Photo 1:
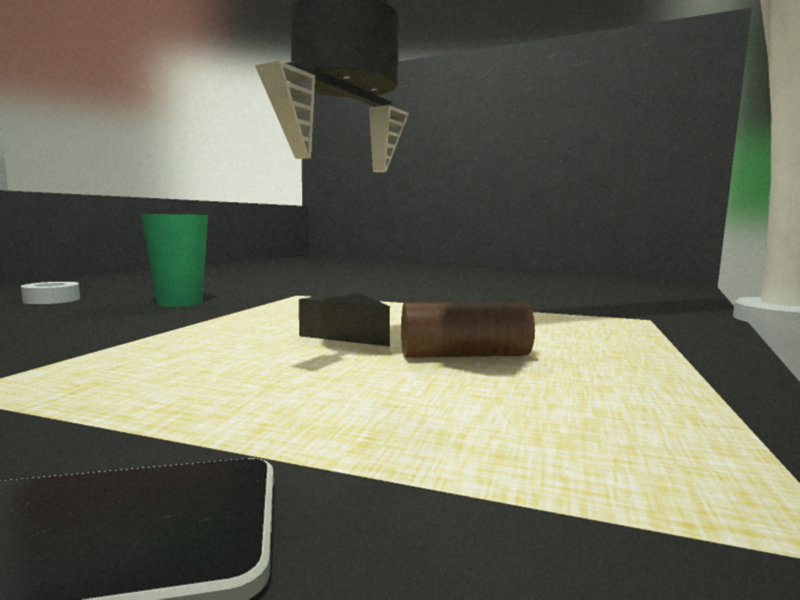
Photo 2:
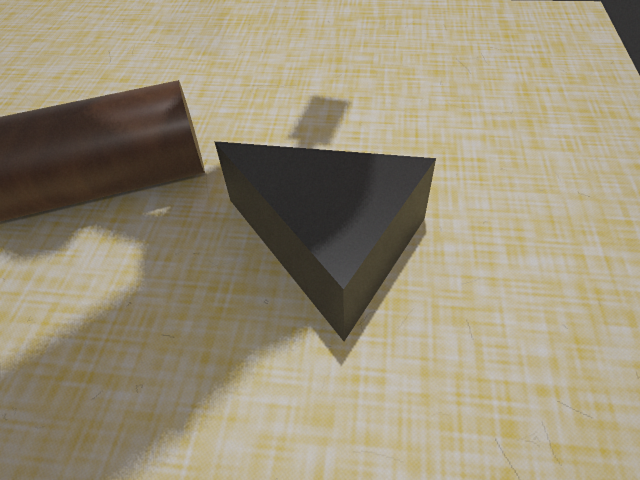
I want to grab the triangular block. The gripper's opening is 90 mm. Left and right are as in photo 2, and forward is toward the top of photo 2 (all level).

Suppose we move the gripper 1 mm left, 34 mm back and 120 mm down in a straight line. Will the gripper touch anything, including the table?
No
